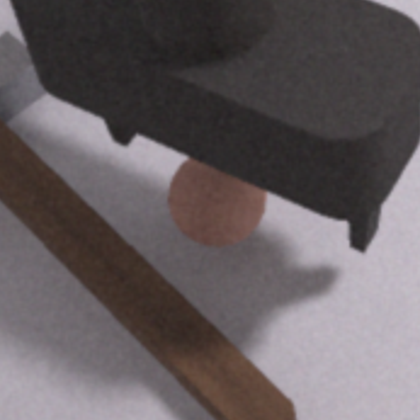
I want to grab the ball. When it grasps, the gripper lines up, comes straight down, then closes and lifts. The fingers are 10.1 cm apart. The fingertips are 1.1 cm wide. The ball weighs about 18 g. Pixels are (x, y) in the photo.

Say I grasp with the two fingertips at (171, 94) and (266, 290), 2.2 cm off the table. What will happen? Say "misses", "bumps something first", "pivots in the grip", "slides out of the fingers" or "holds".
holds
